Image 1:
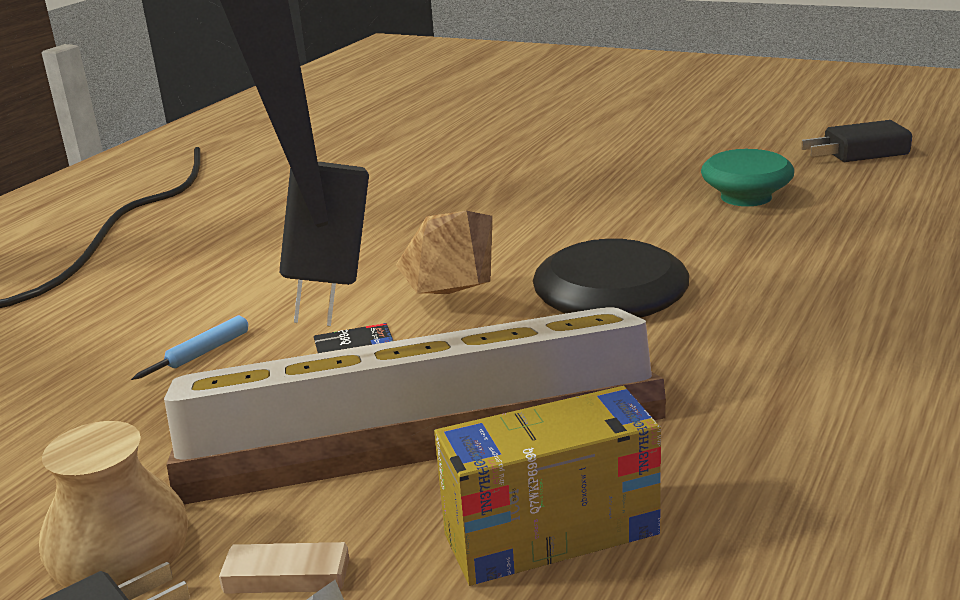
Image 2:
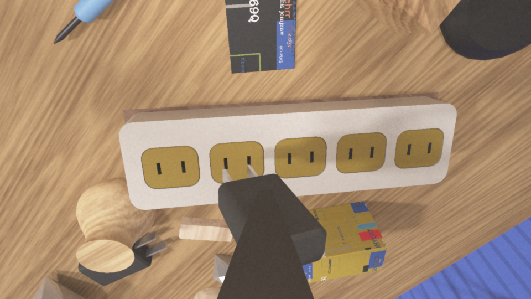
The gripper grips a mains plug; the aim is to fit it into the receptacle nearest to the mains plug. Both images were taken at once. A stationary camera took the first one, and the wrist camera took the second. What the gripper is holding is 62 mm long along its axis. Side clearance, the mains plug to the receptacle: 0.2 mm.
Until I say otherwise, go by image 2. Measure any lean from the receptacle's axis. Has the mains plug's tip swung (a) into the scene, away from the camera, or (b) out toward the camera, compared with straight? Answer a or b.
b
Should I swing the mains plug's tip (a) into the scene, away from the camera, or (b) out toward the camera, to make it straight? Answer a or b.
a
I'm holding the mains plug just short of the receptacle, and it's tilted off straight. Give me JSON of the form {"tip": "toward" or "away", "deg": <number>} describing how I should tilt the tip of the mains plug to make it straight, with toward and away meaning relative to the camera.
{"tip": "away", "deg": 8.7}
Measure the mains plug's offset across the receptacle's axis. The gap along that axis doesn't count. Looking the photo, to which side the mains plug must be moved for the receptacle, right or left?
Right
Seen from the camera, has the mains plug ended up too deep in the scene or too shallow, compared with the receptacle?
Too shallow
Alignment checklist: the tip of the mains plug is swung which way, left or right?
left
